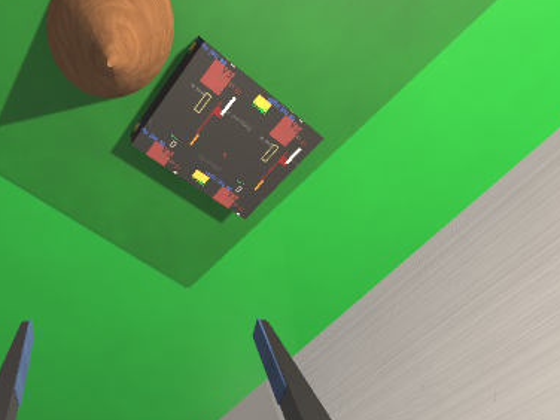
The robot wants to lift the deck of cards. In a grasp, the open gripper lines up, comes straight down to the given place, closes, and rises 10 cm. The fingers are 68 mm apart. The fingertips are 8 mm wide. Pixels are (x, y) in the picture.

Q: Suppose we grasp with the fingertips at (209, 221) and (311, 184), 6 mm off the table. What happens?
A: It slips out as the fingers close.
